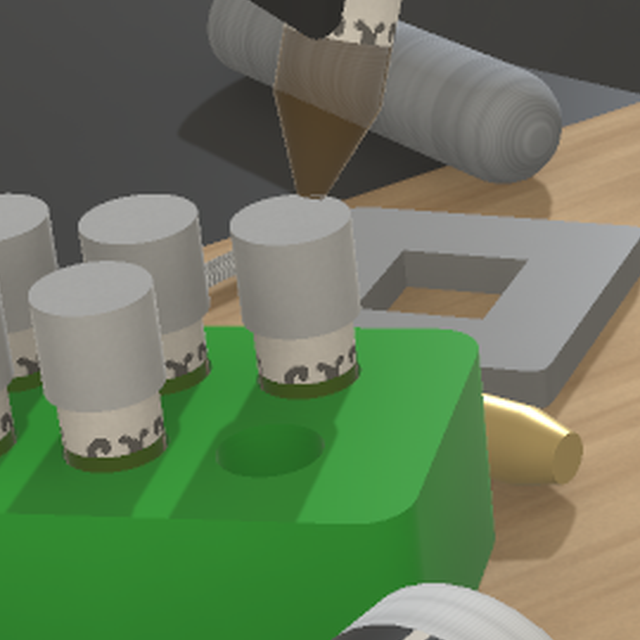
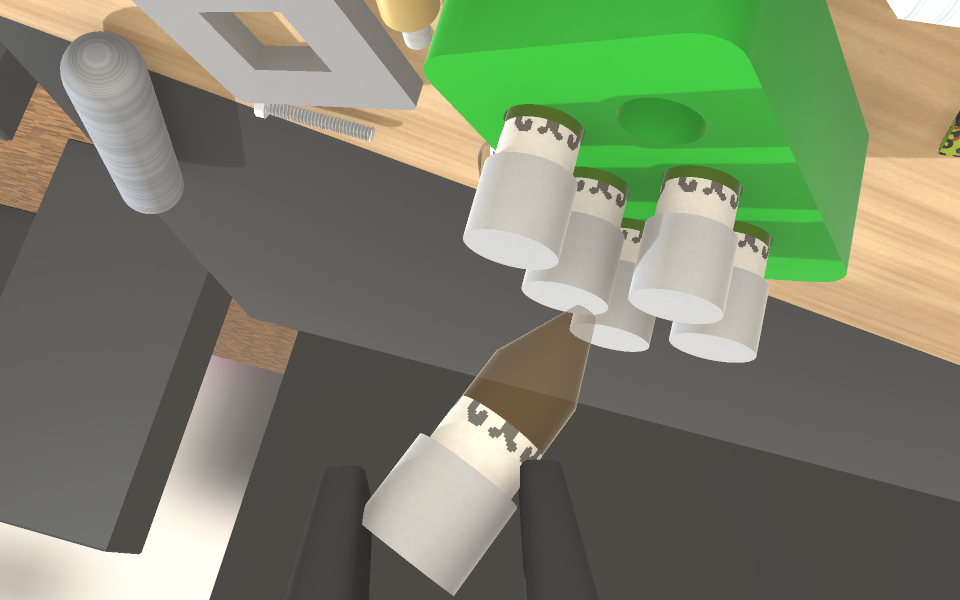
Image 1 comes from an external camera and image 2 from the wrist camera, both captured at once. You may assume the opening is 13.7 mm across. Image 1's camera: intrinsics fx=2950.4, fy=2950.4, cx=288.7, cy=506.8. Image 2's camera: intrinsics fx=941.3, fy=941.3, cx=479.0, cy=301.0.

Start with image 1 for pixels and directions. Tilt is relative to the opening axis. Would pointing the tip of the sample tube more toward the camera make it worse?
Yes

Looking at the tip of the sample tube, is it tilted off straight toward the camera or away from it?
Toward

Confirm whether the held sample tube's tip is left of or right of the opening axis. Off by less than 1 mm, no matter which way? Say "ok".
right

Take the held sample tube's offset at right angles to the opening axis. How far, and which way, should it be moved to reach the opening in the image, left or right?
9 mm left

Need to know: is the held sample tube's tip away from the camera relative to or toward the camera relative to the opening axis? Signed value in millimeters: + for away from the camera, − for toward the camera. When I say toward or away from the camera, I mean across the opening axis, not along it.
-3
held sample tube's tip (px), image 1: (310, 196)
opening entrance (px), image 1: (269, 450)
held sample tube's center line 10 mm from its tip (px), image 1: (325, 112)
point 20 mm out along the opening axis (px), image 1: (251, 305)
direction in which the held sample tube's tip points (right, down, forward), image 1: [-0.17, 0.95, 0.25]
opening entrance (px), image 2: (660, 122)
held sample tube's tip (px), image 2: (586, 312)
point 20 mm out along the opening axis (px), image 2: (632, 242)
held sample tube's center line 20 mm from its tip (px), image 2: (496, 432)
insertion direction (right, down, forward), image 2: [0.26, -0.93, 0.27]
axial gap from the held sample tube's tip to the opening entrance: 34 mm
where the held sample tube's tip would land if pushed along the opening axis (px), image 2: (640, 89)
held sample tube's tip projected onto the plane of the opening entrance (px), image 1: (339, 452)

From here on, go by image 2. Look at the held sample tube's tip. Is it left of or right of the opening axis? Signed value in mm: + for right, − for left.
-4

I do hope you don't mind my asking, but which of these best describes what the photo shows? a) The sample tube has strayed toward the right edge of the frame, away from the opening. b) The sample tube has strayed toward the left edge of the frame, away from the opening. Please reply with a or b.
b
